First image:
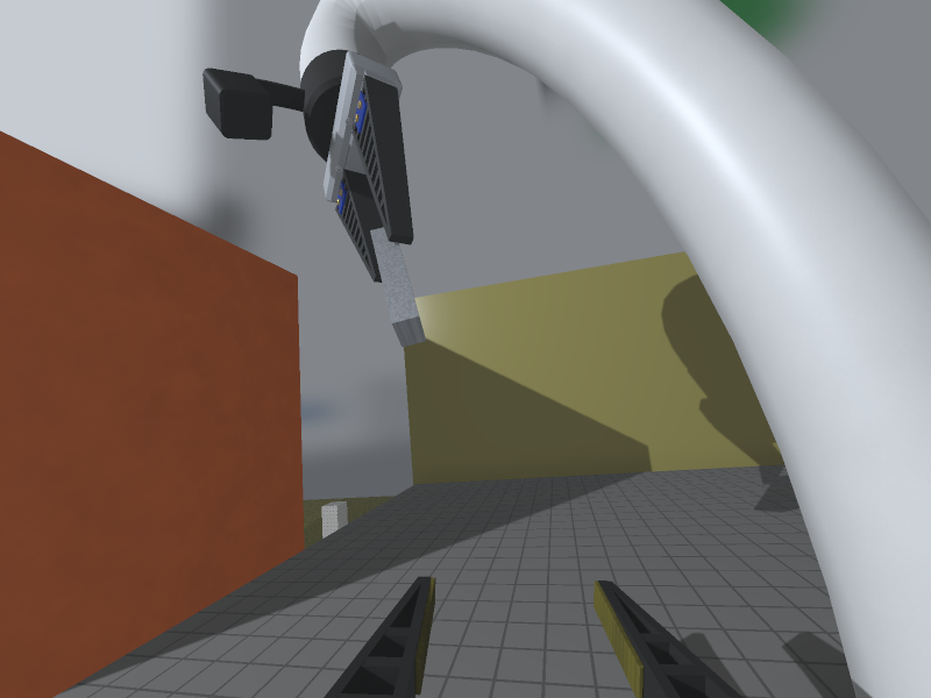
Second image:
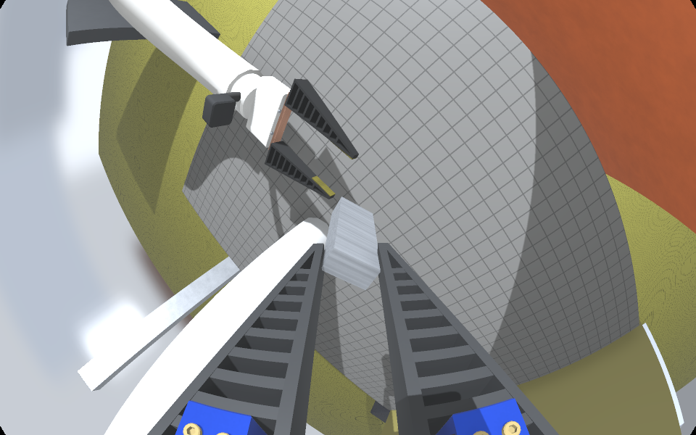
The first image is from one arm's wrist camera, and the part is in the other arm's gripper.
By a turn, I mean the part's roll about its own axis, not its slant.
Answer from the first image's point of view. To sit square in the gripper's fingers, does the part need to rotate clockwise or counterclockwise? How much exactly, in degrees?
clockwise, 30°
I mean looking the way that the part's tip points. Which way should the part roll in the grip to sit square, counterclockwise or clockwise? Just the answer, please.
counterclockwise
